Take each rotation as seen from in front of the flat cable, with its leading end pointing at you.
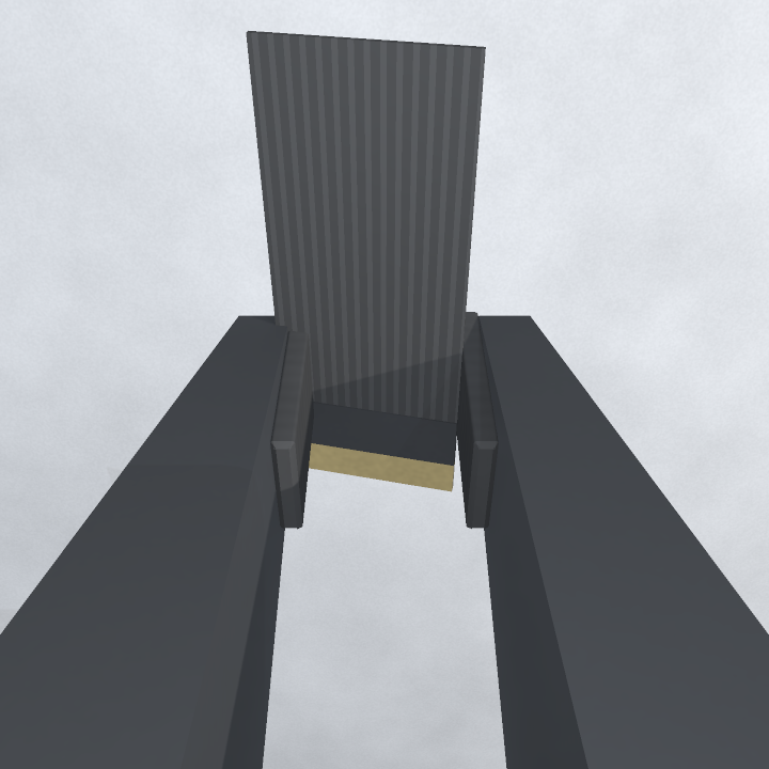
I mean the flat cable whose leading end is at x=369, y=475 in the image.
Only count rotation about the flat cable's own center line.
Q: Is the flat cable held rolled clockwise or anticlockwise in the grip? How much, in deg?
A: 13 degrees anticlockwise
